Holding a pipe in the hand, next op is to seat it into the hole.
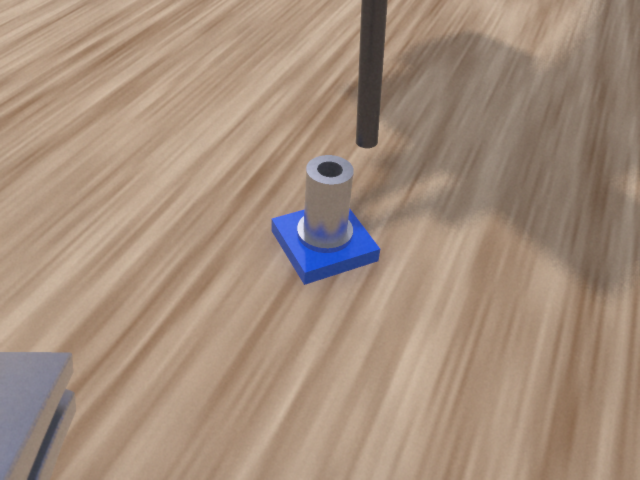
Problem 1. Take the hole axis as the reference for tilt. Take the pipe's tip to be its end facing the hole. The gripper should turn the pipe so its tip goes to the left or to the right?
So the tip goes to the left.

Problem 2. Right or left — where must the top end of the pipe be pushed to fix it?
It must be pushed to the right.

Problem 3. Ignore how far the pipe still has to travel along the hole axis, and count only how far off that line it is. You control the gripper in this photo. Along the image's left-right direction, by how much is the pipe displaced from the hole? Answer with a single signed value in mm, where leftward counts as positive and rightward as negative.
-10.2 mm

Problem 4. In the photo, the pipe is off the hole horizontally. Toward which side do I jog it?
The left side

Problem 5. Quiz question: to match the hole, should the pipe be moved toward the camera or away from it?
Toward it

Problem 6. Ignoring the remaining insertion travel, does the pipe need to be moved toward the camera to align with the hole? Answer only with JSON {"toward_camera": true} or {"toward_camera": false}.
{"toward_camera": true}

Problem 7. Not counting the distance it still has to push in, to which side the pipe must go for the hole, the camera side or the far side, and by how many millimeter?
To the camera side, 6.2 mm.
